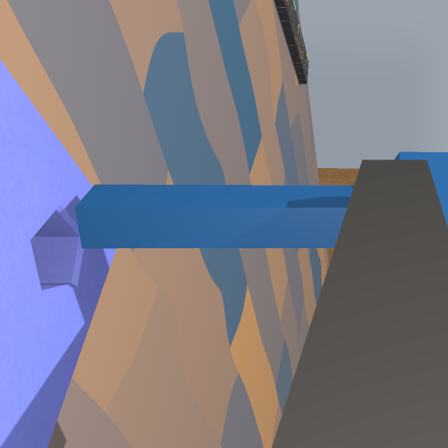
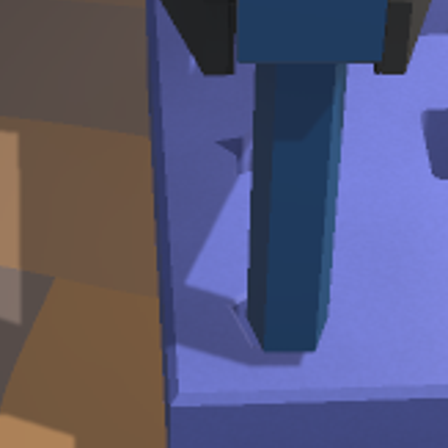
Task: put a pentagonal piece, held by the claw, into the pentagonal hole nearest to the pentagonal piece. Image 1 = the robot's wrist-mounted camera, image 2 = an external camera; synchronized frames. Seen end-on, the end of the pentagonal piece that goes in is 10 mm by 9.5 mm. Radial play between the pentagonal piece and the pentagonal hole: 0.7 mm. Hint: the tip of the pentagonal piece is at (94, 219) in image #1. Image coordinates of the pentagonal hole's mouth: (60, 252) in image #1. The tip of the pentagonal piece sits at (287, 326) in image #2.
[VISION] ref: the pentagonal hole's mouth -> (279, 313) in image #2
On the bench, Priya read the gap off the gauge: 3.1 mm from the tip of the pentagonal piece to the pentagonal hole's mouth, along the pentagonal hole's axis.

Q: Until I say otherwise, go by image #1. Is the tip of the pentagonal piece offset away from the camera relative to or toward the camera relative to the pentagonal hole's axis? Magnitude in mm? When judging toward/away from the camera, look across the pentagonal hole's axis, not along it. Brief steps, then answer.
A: Image #1: tip at (94, 219), pentagonal hole at (60, 252)
Image #2: tip at (287, 326), pentagonal hole at (279, 313)
Let g be the gap along the axis, d the offset away from image #1's camera, and s the offset downward in image #1
s ≈ -4.9 mm
In image #1 it looks 4.0 mm out along the axis: 0.86 g + 0.51 d + 0.02 s = 4.0
In image #2 it looks -1.6 mm out along the axis: 0.71 g - 0.45 d + 0.54 s = -1.6
Solving: g = 3.2 mm, d = 2.7 mm
Final answer: away, 2.7 mm

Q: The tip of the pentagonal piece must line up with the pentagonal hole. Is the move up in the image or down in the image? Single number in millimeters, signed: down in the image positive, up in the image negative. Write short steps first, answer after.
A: Tip at (94, 219), pentagonal hole at (60, 252)
Gap along the axis ≈ 3.1 mm
Pushed straight in, it lands at (72, 219)
Its miss has a component of 33.0 px up in the image
Scale that way ≈ 6.78 px/mm
Offset = 33.0 / 6.78 = 4.9 mm
Final answer: +4.9
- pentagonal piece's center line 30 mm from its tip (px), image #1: (295, 219)
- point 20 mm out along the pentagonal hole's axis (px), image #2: (286, 192)
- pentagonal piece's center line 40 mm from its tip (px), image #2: (302, 63)
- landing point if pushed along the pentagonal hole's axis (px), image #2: (286, 344)

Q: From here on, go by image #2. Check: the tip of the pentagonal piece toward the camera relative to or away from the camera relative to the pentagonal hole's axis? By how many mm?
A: toward, 5.4 mm
